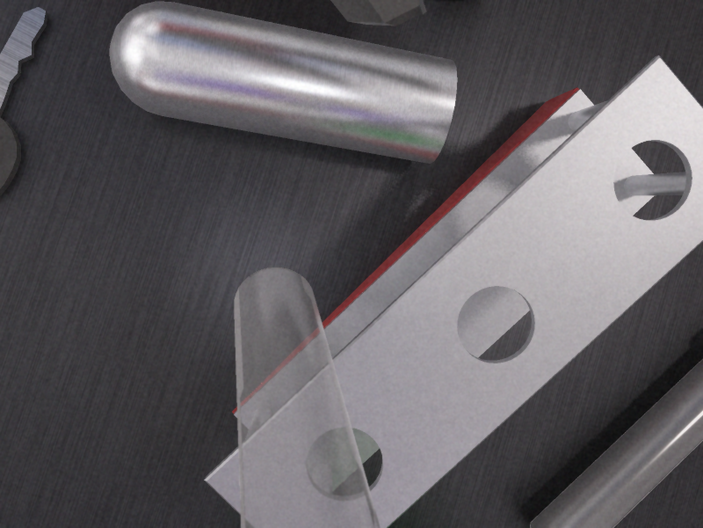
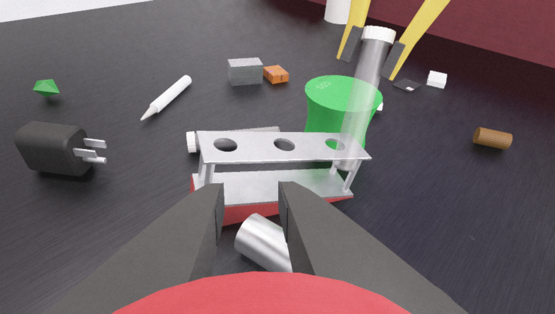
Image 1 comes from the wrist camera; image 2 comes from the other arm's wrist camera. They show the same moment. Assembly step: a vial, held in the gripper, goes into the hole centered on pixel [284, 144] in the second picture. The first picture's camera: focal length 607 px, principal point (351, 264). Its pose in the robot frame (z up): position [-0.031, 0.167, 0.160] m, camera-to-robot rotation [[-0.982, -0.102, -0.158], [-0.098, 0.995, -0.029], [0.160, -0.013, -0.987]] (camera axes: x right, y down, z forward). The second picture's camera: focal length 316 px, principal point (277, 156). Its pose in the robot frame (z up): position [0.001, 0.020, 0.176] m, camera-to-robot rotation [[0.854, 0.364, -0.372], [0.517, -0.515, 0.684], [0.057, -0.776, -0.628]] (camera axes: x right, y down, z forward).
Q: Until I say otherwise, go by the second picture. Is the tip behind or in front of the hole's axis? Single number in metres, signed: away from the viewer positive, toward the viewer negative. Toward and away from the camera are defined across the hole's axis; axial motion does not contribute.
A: -0.012
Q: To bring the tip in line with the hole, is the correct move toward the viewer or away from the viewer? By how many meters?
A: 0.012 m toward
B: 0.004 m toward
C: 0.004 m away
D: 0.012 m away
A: D
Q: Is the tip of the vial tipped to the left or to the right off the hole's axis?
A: Right
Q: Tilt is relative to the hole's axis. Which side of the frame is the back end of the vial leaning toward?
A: Left
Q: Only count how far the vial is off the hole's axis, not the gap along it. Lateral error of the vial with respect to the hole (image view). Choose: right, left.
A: Right
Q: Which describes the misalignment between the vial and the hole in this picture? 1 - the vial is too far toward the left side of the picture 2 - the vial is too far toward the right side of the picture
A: 2
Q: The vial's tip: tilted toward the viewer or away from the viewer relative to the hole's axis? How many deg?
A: Toward, 20 degrees
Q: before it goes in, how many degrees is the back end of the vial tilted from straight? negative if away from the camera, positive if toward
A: -20°
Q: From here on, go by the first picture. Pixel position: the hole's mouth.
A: (496, 324)
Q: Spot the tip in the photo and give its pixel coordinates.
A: (274, 301)
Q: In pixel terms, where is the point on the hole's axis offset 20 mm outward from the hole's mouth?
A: (529, 351)
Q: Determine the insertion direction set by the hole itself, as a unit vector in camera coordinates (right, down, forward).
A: [-0.03, -0.11, 0.99]
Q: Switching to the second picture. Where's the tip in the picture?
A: (343, 168)
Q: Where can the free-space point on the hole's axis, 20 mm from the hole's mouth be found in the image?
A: (291, 119)
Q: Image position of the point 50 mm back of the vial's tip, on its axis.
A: (364, 87)
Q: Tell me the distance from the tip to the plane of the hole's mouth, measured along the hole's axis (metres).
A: 0.006 m
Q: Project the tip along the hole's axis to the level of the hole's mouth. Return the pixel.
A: (340, 174)
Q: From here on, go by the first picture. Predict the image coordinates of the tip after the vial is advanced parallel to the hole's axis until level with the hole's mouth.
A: (277, 296)
